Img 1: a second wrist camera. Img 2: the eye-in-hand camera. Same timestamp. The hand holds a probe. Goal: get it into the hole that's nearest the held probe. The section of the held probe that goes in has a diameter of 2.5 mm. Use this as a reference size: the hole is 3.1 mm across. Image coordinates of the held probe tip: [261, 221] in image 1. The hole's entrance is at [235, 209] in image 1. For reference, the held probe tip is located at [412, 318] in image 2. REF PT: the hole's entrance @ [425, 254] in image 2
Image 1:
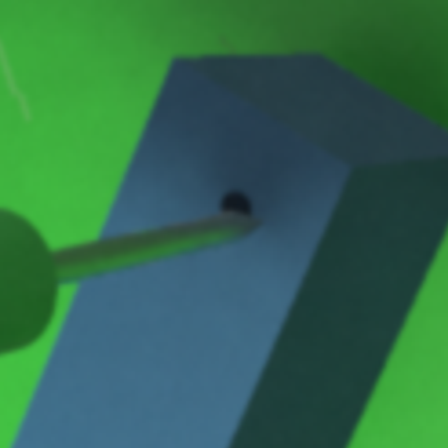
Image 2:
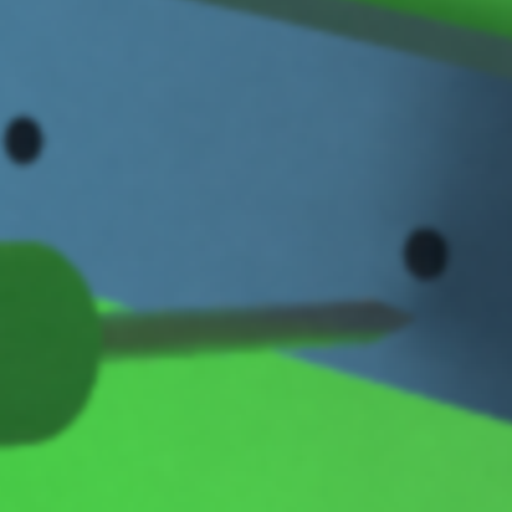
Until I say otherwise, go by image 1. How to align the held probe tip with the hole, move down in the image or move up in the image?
up

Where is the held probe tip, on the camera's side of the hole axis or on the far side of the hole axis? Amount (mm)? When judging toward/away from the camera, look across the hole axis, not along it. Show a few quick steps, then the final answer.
Image 1: tip at [261, 221], hole at [235, 209]
Image 2: tip at [412, 318], hole at [425, 254]
Let g be the gap along the axis, d the offset away from image 1's camera, and s the offset downward in image 1
s ≈ 1.2 mm
In image 1 it looks -1.9 mm out along the axis: 0.57 g + 0.82 d - 0.01 s = -1.9
In image 2 it looks 3.5 mm across the axis (down is positive): -0.94 d + 0.34 s = 3.5
Solving: g = 1.4 mm, d = -3.3 mm
Answer: camera's side, 3.3 mm

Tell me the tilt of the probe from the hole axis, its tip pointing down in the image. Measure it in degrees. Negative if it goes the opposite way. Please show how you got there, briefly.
Tip at [261, 221]
20 mm back along its center line: [94, 258]
If it were straight, that would be at [100, 245]
The difference has a component of 12.3 px down in the image
At about 14.27 px/mm, that's 12.3 / 14.27 = 0.9 mm
Its tail end leans asin(0.9 / 20) = 3° that way, so its tip points up in the image
Answer: -3
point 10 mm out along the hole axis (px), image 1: [159, 220]
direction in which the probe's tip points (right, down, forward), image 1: [0.43, -0.10, 0.90]
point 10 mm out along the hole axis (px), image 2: [317, 261]
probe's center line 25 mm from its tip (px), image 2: [92, 338]
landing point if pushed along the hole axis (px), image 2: [428, 316]
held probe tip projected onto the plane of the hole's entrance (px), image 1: [272, 220]
